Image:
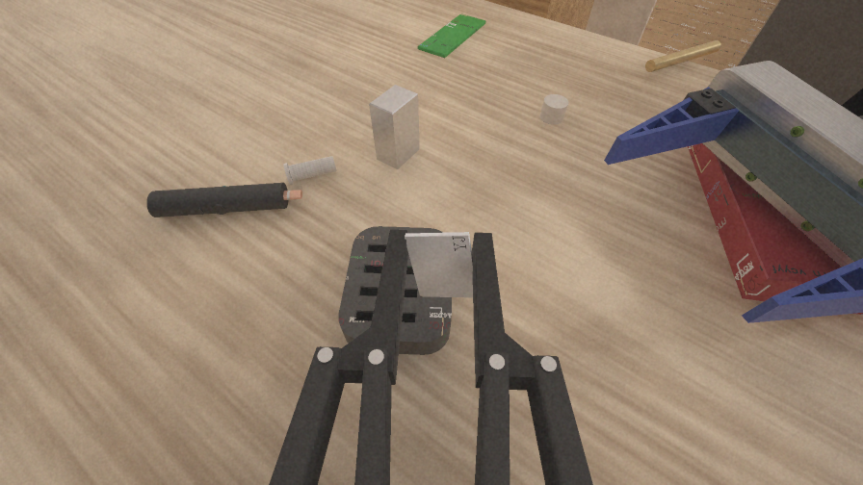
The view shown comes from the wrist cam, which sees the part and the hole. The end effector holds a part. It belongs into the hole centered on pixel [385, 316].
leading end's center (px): (448, 295)
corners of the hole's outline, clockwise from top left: (356, 311), (415, 313), (414, 322), (355, 319)
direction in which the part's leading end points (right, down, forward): [0.17, 0.79, 0.59]
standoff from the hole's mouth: 14 mm
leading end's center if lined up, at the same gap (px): (382, 301)
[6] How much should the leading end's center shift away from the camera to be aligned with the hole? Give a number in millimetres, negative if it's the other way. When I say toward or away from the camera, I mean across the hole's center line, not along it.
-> -1
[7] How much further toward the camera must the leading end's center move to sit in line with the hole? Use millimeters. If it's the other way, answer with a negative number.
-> 1
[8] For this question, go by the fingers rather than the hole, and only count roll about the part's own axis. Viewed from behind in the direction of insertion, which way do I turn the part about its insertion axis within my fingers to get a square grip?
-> Anticlockwise
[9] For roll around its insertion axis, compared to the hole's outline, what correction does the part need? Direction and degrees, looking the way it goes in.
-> Counterclockwise 7°
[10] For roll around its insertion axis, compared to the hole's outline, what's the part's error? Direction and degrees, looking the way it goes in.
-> Clockwise 7°
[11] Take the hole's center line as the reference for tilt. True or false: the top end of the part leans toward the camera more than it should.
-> False
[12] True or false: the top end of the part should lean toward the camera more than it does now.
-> True
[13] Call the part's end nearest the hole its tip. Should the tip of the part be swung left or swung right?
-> It should be swung left.
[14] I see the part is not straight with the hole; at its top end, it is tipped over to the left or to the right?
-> It is tipped to the left.
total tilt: 19°
